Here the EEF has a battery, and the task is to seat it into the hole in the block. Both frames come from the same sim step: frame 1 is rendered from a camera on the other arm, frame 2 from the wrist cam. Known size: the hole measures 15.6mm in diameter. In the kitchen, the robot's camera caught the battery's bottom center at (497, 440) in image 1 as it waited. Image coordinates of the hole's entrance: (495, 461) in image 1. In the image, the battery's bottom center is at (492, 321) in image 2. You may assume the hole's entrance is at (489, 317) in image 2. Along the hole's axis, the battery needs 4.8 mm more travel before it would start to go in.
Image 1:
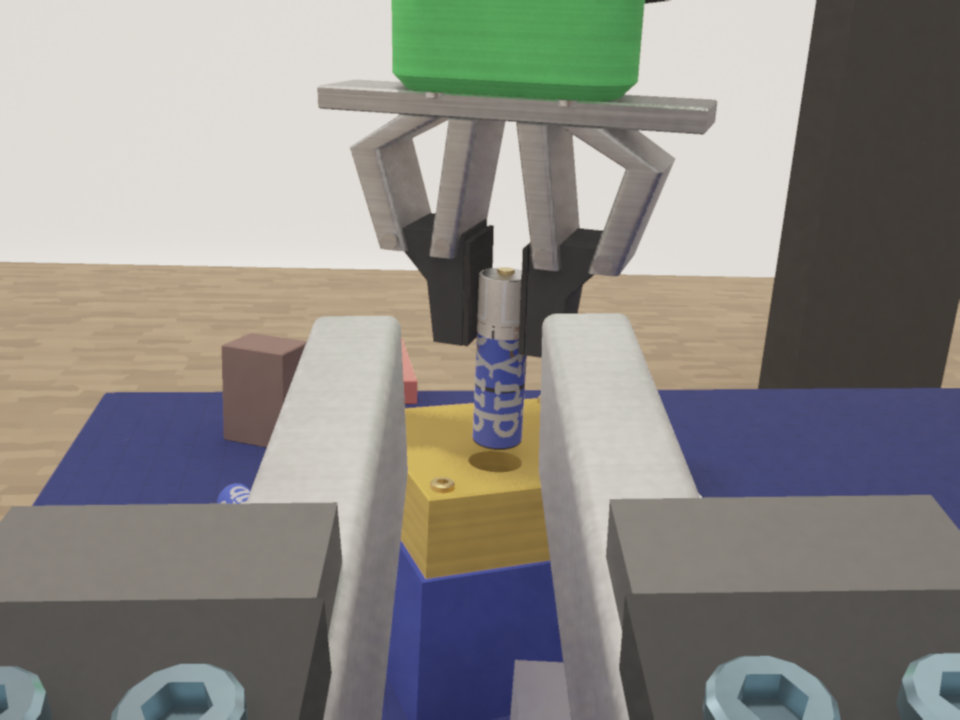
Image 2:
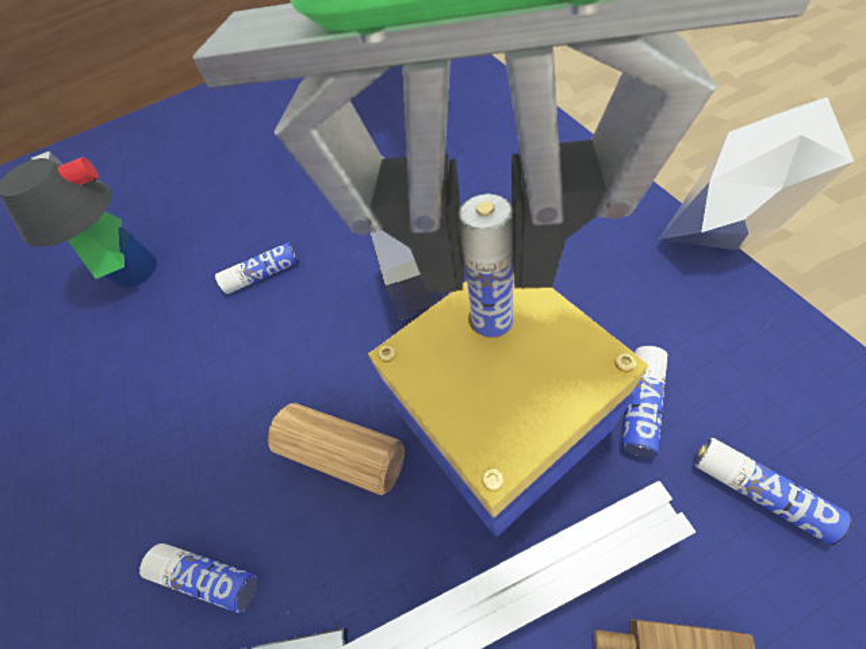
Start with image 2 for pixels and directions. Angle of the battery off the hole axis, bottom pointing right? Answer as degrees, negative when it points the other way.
0

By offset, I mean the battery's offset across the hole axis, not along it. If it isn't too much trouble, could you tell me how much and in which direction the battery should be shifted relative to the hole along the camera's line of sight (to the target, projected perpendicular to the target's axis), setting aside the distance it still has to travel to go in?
5 mm away from the camera

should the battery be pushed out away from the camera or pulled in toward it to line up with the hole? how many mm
pushed out away from the camera, 5 mm

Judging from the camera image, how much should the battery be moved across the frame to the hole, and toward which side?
1 mm toward the left

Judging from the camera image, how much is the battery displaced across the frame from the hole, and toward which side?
1 mm toward the right

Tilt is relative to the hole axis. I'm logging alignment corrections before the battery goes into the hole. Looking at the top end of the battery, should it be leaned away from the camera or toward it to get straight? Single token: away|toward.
toward

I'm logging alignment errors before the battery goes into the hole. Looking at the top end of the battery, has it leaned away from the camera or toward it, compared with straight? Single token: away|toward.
away
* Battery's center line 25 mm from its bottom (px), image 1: (501, 359)
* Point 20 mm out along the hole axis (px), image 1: (499, 395)
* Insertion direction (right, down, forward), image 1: [-0.06, 0.96, 0.28]
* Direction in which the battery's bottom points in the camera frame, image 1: [-0.04, 0.94, 0.35]
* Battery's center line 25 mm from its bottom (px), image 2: (489, 274)
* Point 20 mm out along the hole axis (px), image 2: (487, 286)
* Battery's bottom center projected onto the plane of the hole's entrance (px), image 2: (492, 328)
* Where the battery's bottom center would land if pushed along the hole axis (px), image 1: (496, 455)

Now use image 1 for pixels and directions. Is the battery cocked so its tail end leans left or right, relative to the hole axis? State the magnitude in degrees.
Left, 1 degree

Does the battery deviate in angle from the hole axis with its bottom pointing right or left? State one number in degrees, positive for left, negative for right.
-1
